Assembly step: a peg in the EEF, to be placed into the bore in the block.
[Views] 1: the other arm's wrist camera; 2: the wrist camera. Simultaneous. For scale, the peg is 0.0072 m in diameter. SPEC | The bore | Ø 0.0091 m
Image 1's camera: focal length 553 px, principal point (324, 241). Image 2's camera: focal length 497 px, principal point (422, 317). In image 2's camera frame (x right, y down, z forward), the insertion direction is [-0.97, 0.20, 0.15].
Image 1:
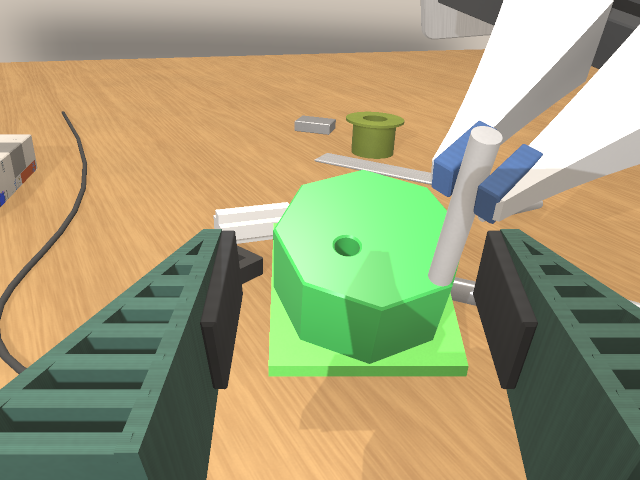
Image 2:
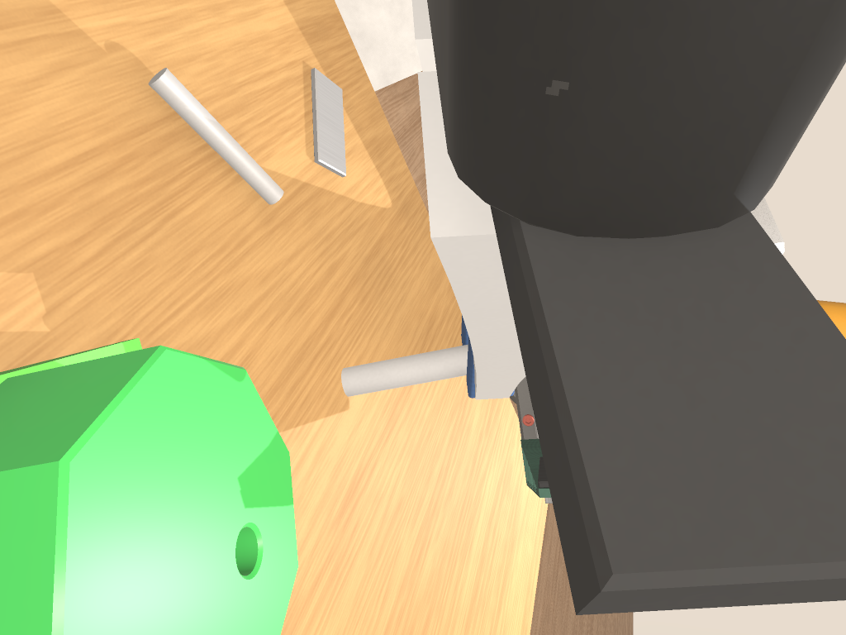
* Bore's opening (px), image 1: (347, 245)
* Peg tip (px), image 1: (440, 276)
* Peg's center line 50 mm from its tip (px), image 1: (485, 138)
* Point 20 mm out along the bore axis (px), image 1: (352, 203)
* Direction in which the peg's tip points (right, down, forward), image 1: [-0.06, 0.69, 0.72]
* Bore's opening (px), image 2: (249, 550)
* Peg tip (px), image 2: (346, 382)
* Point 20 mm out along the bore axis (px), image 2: (342, 537)
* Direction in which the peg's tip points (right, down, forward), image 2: [-0.97, 0.19, 0.14]
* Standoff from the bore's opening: 18.3 mm
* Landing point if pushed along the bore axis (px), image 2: (278, 395)
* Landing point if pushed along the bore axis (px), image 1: (428, 313)
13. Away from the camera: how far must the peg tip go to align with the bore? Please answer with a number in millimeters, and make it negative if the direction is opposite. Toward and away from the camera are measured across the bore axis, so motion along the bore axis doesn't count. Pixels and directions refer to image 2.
-19.3
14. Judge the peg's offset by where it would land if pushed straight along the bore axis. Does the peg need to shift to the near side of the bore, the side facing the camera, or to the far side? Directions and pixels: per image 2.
near
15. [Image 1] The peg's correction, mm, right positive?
-31.2 mm
